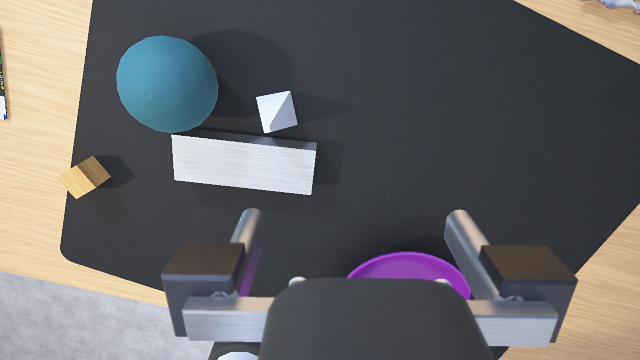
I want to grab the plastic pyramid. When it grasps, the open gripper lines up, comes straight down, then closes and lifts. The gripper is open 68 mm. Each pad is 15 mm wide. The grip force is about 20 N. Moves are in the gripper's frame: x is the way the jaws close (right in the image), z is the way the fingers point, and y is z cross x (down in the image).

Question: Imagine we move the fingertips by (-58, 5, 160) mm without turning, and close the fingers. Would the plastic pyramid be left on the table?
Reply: No
